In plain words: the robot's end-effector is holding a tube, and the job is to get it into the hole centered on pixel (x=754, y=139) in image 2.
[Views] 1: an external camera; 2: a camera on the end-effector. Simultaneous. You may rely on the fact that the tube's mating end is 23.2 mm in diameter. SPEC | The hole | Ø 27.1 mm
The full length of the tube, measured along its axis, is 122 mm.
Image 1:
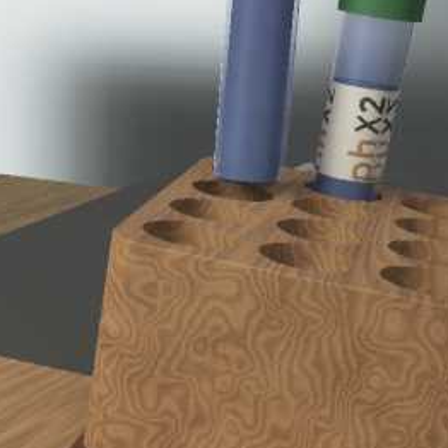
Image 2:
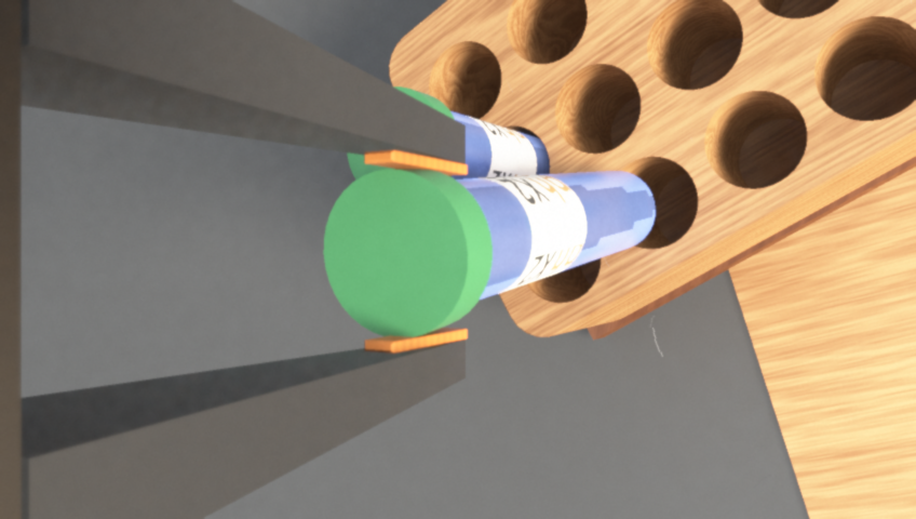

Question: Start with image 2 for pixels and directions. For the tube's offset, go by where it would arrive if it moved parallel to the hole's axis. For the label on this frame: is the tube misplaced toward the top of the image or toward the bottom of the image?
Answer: Bottom

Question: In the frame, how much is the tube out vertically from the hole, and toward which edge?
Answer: 18.5 mm, toward the bottom edge

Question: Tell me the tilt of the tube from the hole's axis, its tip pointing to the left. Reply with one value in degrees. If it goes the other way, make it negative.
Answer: +0.4

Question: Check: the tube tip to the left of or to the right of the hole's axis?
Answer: left

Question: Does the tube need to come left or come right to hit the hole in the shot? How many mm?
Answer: Right, 38.2 mm

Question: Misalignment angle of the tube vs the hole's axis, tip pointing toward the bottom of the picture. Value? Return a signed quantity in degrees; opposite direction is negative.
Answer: -6.0

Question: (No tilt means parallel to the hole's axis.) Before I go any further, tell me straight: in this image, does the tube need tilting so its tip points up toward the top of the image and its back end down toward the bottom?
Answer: No
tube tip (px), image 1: (247, 179)
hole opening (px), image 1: (213, 210)
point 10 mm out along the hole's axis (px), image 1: (218, 177)
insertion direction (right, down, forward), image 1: [-0.13, 0.92, 0.36]
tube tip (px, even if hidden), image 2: (617, 210)
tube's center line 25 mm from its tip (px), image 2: (589, 215)
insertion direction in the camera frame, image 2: [0.47, 0.00, 0.88]
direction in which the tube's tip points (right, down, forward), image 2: [0.46, -0.10, 0.88]
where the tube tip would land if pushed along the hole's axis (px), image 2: (619, 210)
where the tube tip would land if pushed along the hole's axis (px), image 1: (246, 187)
